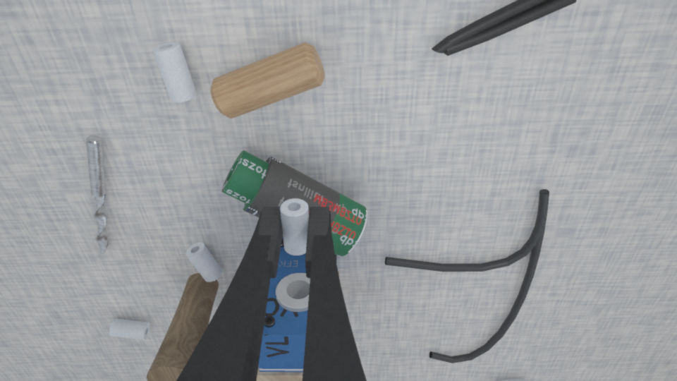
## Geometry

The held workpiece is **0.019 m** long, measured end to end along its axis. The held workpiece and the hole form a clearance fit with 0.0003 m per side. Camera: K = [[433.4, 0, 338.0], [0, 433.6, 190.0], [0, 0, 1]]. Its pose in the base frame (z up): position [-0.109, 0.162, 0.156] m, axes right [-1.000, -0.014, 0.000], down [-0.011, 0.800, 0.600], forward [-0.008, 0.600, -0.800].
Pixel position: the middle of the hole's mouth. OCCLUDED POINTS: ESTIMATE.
(298, 289)

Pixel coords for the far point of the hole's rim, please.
(298, 280)

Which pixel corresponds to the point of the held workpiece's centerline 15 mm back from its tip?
(294, 215)

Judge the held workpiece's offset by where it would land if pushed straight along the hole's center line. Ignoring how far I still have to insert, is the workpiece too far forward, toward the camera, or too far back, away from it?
It's too far forward.

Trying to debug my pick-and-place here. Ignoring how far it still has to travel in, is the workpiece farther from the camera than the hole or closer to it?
Closer

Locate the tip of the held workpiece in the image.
(297, 245)

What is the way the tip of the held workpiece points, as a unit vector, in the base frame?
[-0.01, 1.00, -0.02]

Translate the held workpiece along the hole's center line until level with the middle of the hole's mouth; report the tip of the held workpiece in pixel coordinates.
(300, 296)

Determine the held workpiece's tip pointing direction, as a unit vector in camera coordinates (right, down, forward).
[0.00, 0.79, 0.61]

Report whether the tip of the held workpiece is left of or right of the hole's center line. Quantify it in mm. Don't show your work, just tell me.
Right, 0.5 mm

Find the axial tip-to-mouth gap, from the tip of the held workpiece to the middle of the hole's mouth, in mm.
28.4 mm

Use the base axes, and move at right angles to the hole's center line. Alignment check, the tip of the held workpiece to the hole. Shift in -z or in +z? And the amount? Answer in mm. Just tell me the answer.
-z, 3.5 mm

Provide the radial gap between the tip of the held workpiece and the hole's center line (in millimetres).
3.7 mm
